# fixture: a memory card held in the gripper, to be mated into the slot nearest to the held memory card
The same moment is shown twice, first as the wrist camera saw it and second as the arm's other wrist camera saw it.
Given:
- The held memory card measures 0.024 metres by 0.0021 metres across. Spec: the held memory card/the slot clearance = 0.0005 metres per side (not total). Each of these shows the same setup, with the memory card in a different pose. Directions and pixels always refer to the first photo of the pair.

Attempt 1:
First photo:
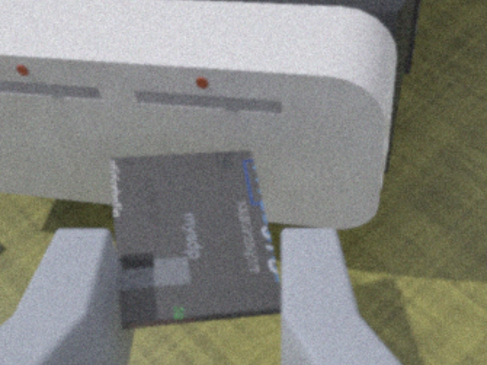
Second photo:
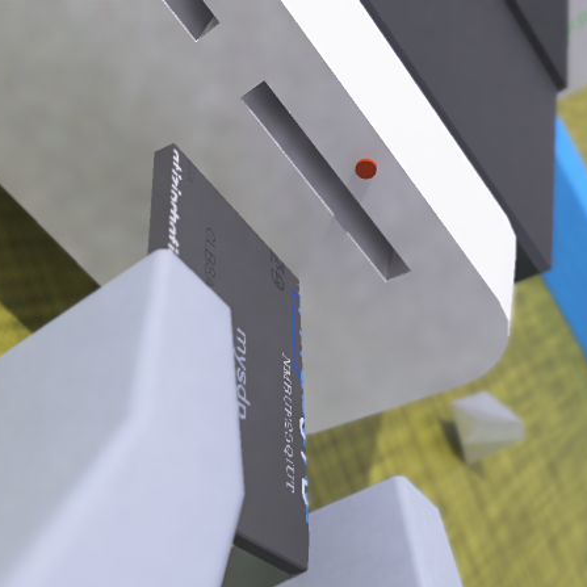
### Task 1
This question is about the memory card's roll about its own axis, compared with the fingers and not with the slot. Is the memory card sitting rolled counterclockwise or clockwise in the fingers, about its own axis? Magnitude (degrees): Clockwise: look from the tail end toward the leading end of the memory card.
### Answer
6.7 degrees clockwise
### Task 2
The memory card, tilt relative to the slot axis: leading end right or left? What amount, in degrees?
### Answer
19.2 degrees left
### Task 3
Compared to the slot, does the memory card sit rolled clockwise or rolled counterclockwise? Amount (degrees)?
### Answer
11.9 degrees clockwise
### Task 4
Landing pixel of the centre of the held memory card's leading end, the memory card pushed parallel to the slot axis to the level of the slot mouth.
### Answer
[191, 130]
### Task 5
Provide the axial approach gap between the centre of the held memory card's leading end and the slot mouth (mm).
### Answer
6.0

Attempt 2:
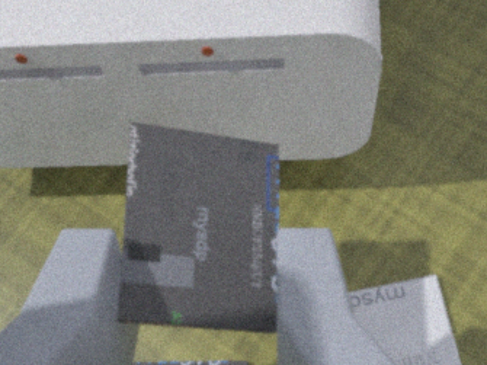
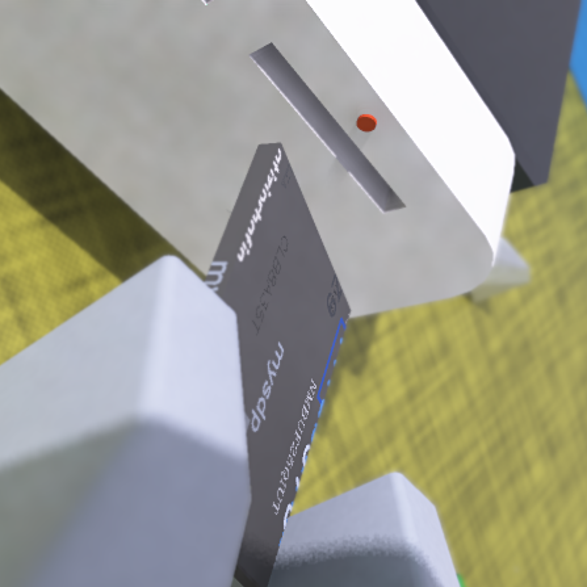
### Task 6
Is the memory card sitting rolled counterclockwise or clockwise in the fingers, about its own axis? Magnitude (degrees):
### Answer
16.8 degrees clockwise
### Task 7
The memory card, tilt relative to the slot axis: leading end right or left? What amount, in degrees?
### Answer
0.1 degrees right
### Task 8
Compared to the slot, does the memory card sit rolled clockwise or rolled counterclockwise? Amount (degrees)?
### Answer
19.5 degrees clockwise
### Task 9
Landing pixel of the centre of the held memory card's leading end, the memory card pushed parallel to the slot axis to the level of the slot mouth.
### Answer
[208, 60]
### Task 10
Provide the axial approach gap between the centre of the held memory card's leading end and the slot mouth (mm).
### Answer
14.2

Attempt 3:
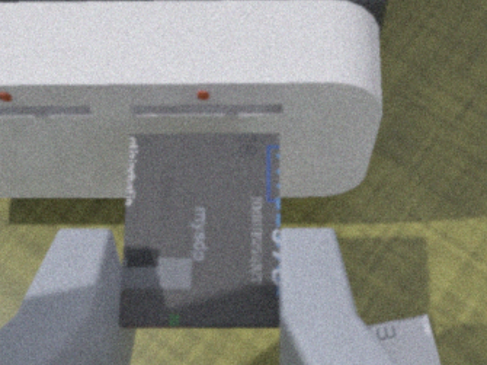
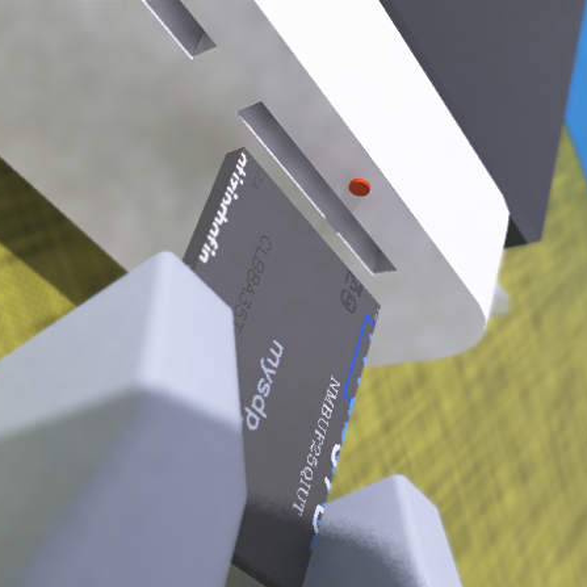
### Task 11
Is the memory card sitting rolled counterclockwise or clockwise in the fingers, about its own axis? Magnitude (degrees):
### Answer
0.0 degrees
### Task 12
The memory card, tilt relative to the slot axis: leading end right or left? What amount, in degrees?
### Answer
0.0 degrees
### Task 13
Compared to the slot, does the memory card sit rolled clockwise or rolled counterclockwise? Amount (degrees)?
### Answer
0.0 degrees
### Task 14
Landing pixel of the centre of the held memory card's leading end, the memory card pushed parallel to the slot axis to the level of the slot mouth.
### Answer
[206, 110]
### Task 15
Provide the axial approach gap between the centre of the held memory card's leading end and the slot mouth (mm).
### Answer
4.7

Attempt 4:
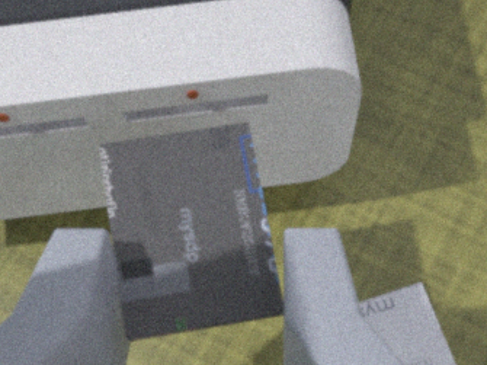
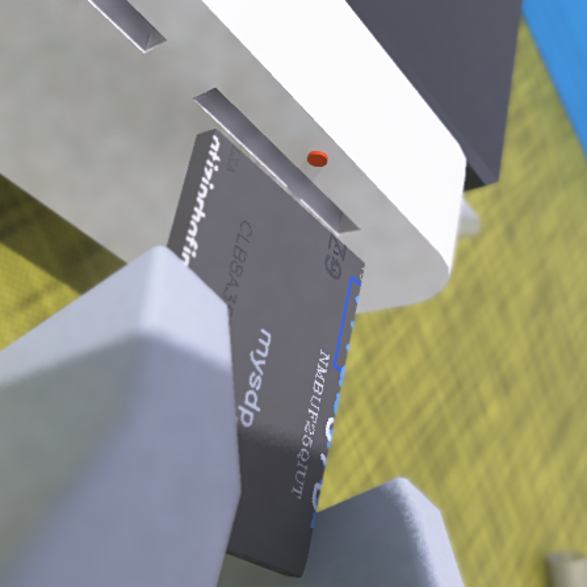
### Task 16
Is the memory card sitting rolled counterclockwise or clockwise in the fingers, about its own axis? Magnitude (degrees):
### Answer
2.7 degrees clockwise
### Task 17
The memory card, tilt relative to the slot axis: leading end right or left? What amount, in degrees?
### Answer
3.2 degrees left
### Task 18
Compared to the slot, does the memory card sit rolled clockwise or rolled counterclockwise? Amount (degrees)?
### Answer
2.3 degrees clockwise
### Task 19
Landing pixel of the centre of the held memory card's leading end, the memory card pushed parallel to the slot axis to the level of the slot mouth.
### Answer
[170, 92]
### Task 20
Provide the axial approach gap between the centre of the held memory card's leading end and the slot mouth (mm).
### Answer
8.0
